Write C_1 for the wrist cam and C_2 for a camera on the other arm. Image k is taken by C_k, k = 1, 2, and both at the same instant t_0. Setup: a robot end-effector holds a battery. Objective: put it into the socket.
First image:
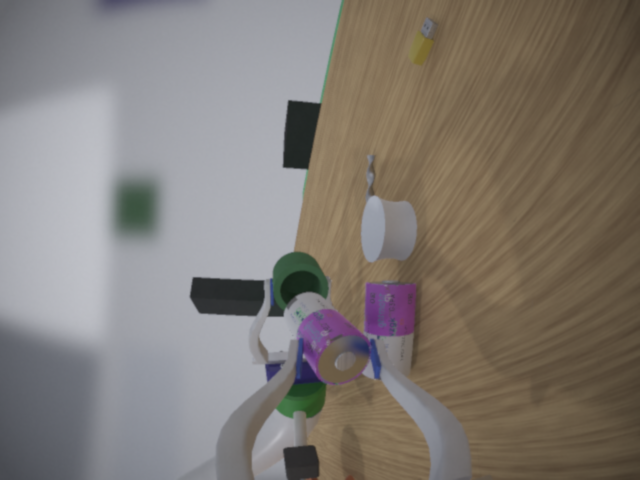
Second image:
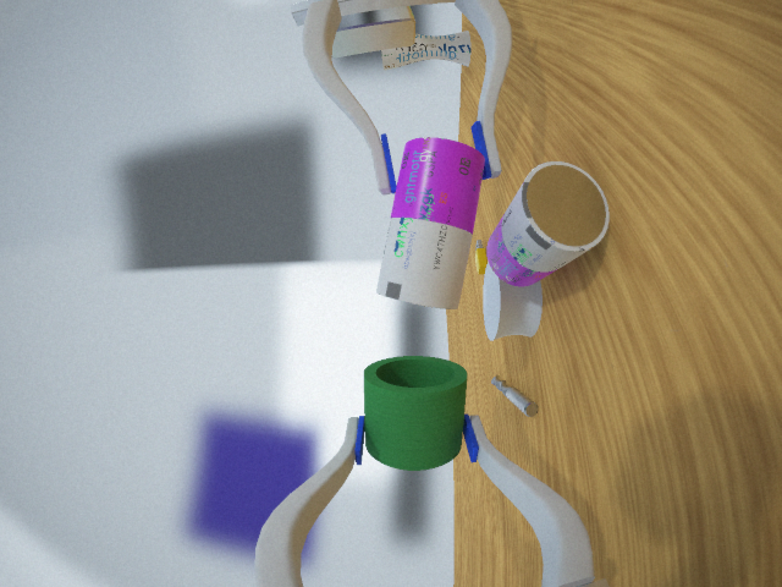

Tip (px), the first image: [306, 314]
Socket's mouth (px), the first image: [301, 290]
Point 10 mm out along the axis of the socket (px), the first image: [302, 295]
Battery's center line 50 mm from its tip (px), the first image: [336, 350]
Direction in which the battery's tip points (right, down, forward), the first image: [-0.36, -0.17, 0.92]
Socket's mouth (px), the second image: [415, 372]
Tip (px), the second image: [416, 300]
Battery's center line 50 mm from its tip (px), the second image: [440, 178]
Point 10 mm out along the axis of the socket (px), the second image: [415, 349]
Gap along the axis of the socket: 31.6 mm
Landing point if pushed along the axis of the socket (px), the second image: [415, 375]
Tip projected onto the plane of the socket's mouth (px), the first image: [301, 295]

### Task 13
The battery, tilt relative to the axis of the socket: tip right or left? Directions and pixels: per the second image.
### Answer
Left

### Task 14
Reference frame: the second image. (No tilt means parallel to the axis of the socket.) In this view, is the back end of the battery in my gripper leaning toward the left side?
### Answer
No

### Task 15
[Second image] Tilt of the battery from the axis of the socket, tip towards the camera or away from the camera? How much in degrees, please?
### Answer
Towards, 4°

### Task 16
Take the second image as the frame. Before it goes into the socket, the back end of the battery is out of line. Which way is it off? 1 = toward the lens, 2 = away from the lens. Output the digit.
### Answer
2

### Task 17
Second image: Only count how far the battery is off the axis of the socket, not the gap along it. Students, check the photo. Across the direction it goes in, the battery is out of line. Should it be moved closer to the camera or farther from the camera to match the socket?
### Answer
Farther

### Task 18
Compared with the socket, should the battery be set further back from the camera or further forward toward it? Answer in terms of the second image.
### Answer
Further back

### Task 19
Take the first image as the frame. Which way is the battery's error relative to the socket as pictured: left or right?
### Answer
Left

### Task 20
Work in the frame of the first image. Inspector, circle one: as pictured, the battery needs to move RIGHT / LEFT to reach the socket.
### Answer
Right

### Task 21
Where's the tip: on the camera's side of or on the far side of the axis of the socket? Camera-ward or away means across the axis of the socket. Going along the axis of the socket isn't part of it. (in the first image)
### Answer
Far side

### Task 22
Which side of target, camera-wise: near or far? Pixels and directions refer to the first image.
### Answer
Far.
